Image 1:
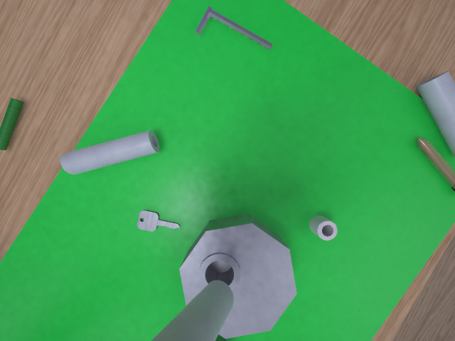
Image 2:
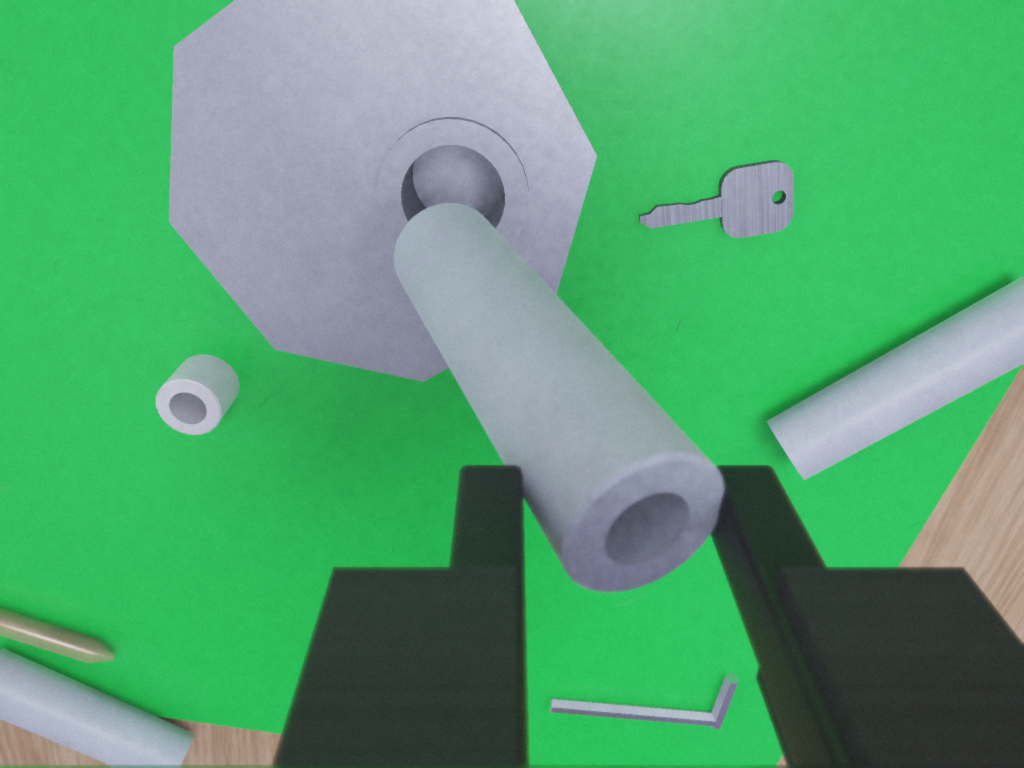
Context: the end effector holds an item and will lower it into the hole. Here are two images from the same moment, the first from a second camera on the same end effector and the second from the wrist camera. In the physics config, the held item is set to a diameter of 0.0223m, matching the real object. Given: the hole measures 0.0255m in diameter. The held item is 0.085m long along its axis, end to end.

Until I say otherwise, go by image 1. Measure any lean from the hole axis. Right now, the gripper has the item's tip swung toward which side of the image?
Right
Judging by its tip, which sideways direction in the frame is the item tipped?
Right
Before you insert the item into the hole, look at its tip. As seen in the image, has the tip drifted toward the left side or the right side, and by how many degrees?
The right side, 18 degrees
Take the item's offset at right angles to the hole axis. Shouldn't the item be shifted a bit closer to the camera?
No
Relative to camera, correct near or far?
Far
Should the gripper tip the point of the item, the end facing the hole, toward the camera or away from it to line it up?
Toward the camera
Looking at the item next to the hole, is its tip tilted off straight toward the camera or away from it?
Its tip is tilted off away from the camera.
